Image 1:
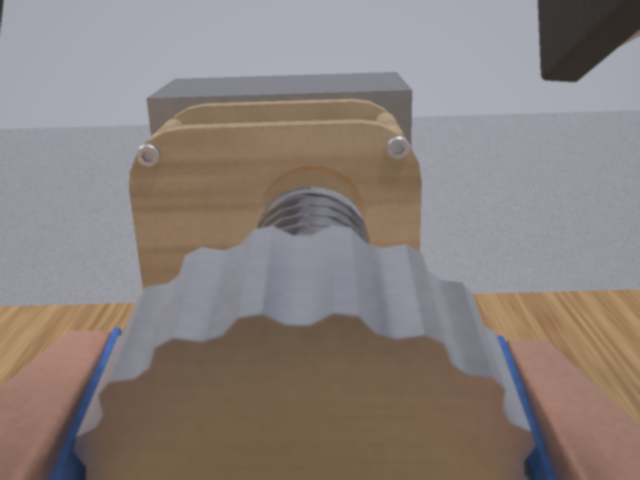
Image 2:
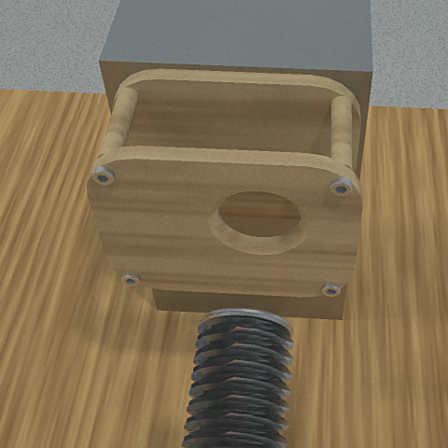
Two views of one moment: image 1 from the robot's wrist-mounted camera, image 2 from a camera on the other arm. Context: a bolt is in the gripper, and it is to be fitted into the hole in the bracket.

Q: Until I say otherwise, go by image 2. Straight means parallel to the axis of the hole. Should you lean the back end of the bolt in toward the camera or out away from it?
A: toward
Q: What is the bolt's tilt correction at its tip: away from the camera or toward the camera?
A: The tip needs 9° away from the camera.
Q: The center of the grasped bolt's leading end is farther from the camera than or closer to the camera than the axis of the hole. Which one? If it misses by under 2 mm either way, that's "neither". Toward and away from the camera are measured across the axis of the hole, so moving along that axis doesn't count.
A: closer
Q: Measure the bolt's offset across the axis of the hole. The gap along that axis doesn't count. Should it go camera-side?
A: No.
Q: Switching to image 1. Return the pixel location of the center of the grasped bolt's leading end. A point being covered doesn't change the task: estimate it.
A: (311, 235)
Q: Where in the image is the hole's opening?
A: (312, 218)
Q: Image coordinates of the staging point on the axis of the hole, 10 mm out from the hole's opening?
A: (312, 234)
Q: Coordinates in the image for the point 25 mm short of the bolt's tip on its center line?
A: (309, 323)
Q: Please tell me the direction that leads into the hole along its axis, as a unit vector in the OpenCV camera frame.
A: [0.00, -0.36, 0.93]
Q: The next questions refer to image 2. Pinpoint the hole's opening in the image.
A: (258, 224)
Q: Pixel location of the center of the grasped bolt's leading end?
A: (246, 325)
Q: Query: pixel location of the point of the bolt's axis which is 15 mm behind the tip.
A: (239, 399)
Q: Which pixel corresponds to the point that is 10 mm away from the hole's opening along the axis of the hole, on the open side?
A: (255, 258)
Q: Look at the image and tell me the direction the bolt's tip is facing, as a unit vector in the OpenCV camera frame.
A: [0.07, -0.84, 0.54]
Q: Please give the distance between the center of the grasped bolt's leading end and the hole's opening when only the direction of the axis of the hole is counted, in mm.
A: 32.7
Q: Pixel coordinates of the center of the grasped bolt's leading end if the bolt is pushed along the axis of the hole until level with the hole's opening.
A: (259, 202)
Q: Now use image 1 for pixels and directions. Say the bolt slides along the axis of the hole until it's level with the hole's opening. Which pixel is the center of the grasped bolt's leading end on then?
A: (313, 182)
